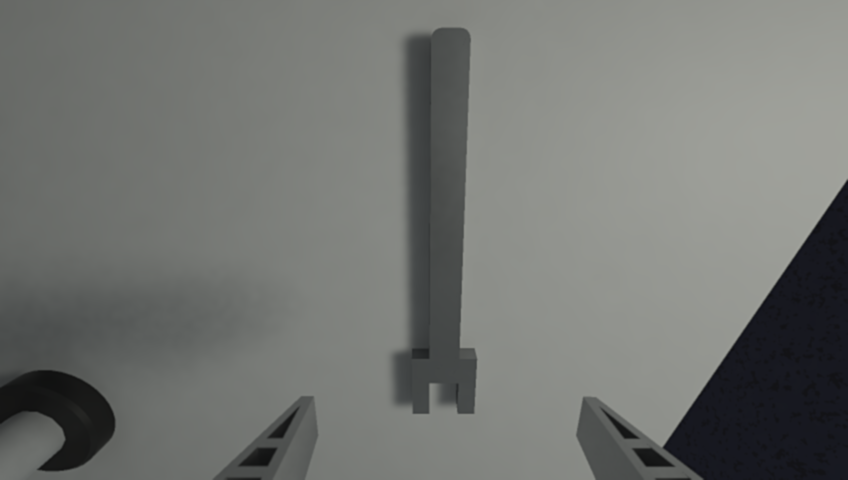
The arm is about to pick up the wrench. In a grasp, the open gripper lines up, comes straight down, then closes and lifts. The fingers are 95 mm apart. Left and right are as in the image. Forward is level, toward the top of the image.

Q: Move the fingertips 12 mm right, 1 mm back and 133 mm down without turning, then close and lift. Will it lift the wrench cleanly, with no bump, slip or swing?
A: Yes.
